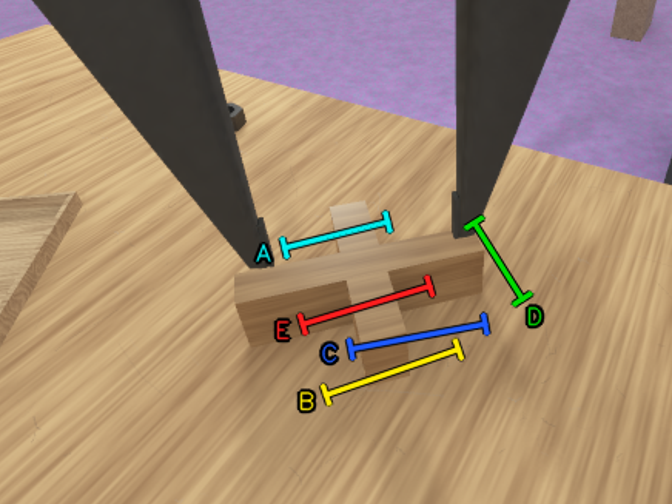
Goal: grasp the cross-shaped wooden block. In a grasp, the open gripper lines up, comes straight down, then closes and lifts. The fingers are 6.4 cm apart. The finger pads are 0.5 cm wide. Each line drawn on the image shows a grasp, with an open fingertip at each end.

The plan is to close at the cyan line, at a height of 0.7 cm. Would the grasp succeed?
No
